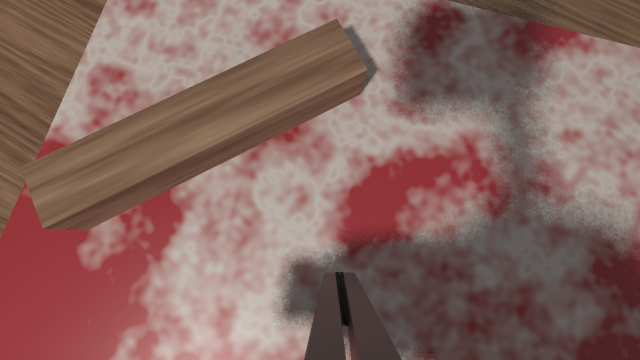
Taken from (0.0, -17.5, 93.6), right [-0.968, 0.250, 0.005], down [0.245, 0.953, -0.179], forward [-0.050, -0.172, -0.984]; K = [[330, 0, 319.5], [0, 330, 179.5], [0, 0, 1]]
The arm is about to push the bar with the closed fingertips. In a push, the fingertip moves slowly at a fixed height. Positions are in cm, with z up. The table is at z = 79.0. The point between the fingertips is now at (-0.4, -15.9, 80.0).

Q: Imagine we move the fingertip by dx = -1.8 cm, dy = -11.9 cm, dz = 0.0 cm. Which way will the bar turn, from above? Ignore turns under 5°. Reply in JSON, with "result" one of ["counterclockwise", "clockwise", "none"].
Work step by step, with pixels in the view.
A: The push goes from (339, 276) to (309, 6).
In the view, it goes mostly up.
The center of mass is at (208, 127).
The push's line passes right of the center of mass.
Pushing up, right of the center of mass, turns it counterclockwise.
Answer: {"result": "counterclockwise"}
